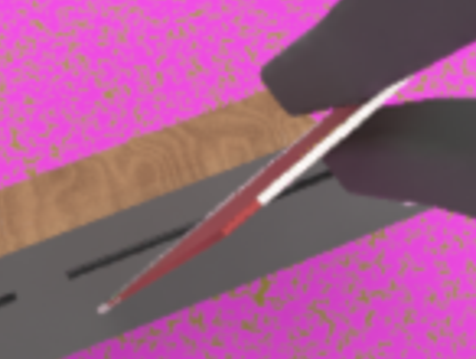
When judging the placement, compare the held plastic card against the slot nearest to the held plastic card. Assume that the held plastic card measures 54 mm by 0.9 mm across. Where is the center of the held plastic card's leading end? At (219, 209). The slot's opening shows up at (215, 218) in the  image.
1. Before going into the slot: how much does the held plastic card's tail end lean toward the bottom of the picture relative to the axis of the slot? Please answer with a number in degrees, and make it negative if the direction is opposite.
-5

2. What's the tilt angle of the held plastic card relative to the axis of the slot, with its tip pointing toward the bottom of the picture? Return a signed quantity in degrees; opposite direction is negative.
5

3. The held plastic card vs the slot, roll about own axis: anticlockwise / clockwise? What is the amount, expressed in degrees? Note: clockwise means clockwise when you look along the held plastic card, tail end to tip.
18 degrees anticlockwise

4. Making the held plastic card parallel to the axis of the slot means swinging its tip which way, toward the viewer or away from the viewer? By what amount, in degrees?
0 degrees

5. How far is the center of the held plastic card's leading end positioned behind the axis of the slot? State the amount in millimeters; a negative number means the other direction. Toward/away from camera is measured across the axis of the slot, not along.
0.7

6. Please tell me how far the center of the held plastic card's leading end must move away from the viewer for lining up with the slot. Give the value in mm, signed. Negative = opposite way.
-0.7

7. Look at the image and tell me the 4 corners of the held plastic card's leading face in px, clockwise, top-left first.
(102, 304), (324, 116), (328, 120), (106, 308)

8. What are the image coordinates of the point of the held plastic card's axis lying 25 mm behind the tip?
(257, 182)

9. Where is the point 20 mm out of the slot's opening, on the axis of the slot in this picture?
(249, 209)

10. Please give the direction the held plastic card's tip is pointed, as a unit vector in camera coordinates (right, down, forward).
[-0.12, 0.32, 0.94]

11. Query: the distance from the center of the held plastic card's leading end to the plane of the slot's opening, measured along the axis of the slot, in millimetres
1.1

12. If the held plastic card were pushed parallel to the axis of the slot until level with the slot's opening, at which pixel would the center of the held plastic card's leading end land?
(217, 210)

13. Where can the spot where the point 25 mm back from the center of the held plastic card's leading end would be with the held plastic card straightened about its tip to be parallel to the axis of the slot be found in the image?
(262, 196)
